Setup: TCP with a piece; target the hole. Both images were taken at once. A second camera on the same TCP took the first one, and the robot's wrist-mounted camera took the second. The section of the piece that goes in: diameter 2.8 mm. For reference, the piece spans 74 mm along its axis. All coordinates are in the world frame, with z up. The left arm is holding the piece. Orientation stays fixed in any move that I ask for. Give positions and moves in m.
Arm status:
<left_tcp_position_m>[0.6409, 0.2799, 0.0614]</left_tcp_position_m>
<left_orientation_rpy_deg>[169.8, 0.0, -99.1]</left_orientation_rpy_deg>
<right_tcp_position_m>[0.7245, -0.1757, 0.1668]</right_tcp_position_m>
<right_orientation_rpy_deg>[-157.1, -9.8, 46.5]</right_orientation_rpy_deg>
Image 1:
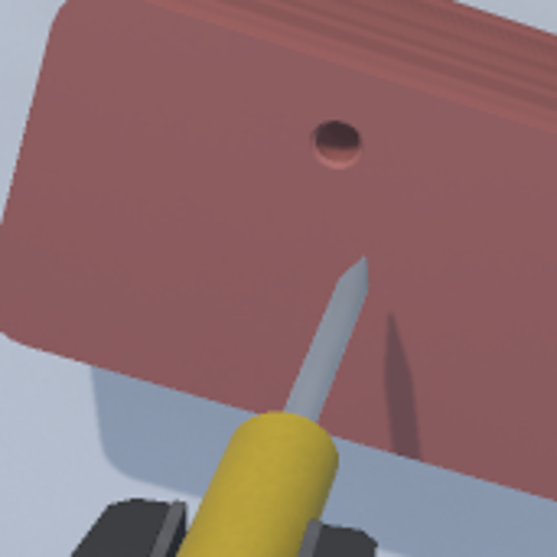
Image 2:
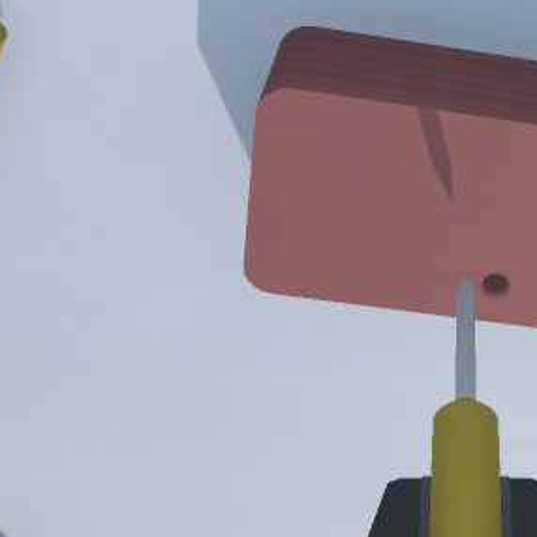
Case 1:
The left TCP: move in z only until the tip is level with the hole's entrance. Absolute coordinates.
[0.6409, 0.2799, 0.0552]
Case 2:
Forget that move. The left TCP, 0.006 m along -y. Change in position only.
[0.0000, -0.0060, 0.0000]
